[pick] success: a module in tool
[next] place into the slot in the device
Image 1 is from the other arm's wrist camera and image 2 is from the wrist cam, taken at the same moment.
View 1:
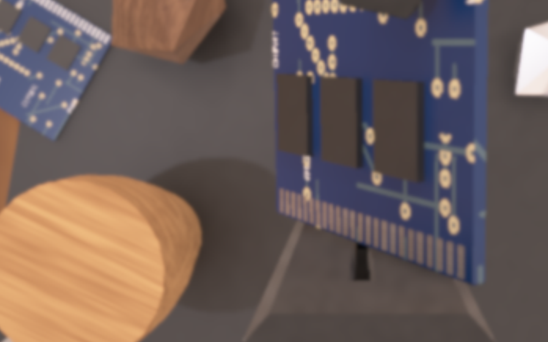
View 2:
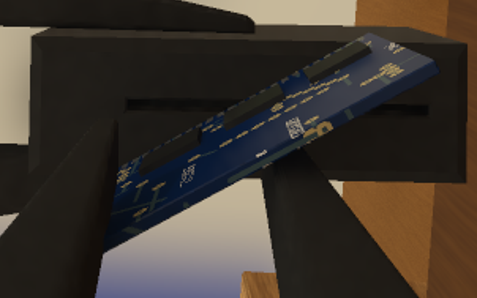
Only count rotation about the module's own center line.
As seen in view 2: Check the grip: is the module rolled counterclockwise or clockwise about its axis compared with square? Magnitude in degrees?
30 degrees counterclockwise

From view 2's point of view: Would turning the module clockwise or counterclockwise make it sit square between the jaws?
clockwise

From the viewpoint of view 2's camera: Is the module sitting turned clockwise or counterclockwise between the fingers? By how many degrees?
30 degrees counterclockwise
